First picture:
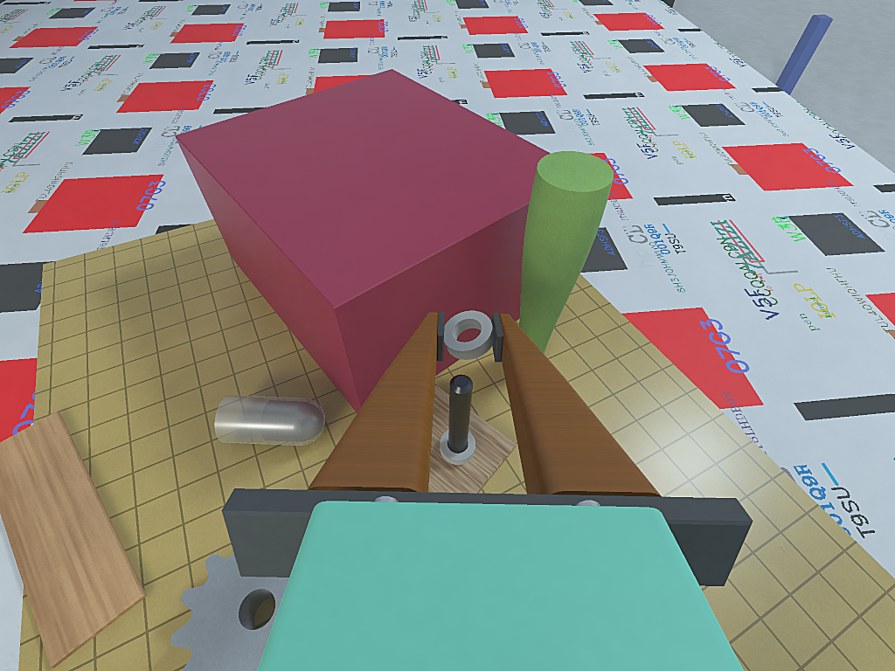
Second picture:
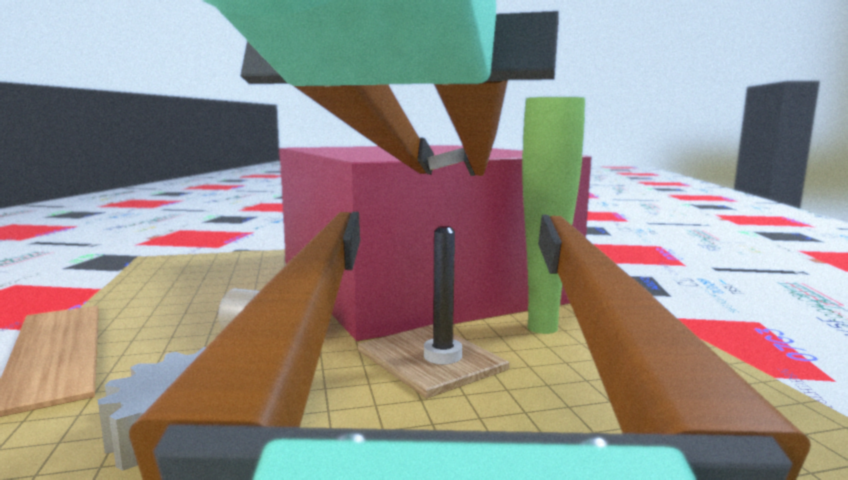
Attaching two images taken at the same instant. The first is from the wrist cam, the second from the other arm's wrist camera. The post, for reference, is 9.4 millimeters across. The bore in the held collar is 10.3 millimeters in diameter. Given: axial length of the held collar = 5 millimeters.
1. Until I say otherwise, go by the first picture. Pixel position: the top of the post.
(461, 381)
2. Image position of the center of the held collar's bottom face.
(470, 339)
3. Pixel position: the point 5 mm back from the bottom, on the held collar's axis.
(467, 331)
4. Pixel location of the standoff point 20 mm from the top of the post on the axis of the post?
(463, 351)
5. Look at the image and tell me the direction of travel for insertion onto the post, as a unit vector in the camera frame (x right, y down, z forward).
[-0.01, 0.63, 0.77]
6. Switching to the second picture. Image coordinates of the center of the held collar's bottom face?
(450, 164)
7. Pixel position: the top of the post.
(444, 227)
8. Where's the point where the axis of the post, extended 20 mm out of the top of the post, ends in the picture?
(445, 181)
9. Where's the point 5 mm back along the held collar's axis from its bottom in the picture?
(447, 153)
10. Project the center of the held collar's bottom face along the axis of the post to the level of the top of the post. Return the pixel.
(449, 227)
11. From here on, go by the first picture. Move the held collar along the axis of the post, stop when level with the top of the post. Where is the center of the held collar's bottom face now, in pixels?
(467, 382)
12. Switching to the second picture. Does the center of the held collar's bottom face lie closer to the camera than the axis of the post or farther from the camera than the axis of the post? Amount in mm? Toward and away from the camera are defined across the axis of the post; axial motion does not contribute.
0.8 mm closer
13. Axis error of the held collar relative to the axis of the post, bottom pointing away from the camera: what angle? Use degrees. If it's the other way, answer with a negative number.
-3
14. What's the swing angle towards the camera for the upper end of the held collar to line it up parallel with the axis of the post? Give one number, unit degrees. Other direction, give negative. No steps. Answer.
3
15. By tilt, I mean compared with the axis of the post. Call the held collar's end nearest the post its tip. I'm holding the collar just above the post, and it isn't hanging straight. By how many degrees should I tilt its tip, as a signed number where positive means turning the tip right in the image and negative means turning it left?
-16°
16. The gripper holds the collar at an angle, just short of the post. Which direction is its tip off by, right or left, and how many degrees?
Right, 16 degrees
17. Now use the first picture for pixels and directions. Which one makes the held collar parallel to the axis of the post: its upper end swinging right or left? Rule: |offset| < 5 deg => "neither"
right
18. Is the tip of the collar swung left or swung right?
It's swung right.
